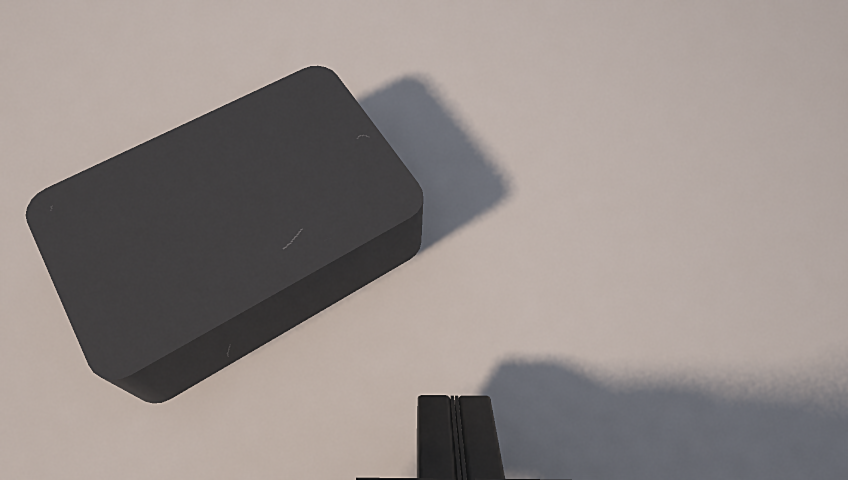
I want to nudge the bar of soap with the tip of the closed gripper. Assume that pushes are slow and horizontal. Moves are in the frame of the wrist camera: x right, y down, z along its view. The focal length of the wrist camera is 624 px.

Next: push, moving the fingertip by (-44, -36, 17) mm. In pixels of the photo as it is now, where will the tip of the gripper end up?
(274, 258)

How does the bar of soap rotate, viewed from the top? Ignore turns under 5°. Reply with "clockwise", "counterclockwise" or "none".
none

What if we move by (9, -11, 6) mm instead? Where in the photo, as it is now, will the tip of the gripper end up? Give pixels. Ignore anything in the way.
(489, 368)

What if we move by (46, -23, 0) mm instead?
(656, 318)

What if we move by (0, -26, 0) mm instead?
(453, 305)
